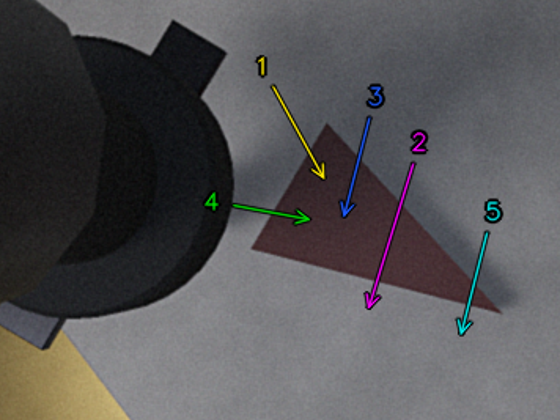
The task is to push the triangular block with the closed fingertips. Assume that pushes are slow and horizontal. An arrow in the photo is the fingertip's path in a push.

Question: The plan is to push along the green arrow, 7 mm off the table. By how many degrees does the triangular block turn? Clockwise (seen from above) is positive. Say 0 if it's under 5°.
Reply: 0
